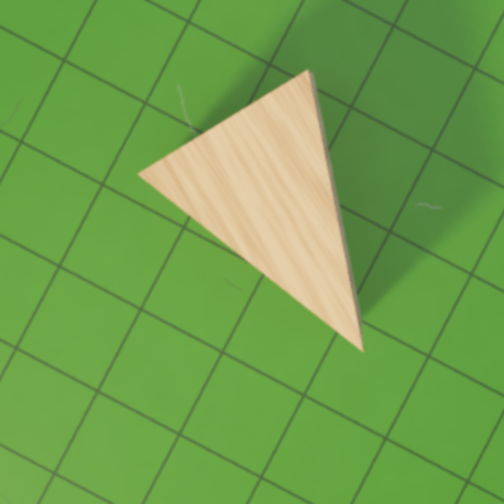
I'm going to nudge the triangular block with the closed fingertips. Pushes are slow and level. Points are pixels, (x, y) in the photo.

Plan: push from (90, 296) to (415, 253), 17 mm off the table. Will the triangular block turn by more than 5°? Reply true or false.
true
